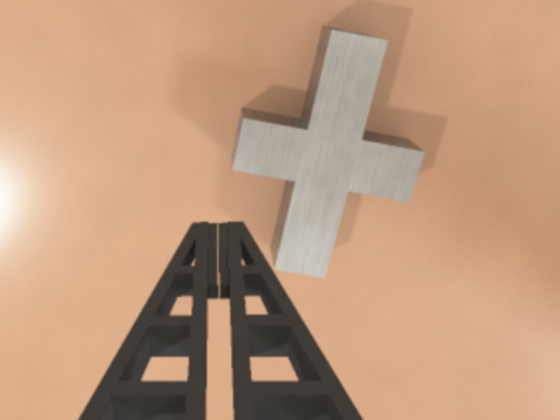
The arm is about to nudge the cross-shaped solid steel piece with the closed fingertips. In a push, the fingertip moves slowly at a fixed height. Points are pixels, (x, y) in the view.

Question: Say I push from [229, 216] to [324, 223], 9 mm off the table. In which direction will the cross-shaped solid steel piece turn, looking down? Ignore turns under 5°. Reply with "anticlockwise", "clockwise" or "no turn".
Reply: anticlockwise
